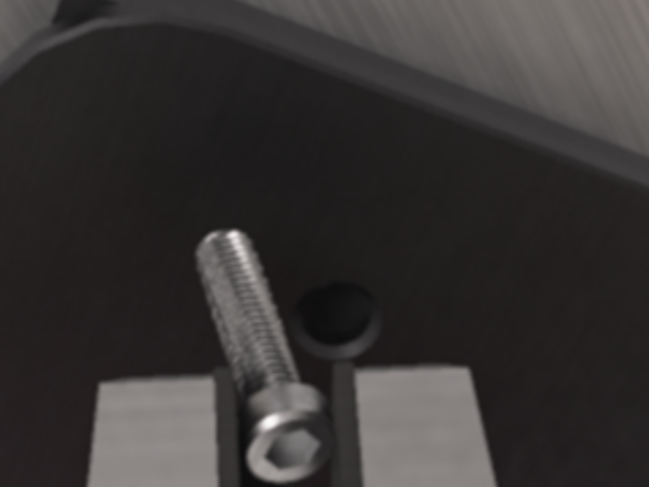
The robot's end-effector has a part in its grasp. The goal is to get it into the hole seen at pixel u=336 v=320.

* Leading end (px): [223, 251]
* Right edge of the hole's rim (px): [372, 317]
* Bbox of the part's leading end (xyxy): [194, 228, 252, 274]
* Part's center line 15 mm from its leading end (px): [276, 406]
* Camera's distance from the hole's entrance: 14.3 cm
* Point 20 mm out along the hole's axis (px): [355, 480]
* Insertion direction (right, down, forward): [-0.05, -0.60, 0.80]
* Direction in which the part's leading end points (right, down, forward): [-0.24, -0.74, 0.63]
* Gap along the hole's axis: 6.6 mm
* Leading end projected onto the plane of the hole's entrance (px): [222, 205]

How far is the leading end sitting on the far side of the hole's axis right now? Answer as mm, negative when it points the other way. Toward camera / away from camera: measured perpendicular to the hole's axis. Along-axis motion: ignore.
-10.1

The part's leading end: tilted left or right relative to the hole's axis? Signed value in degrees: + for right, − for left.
-11

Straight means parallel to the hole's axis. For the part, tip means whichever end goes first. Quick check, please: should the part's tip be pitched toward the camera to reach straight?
No
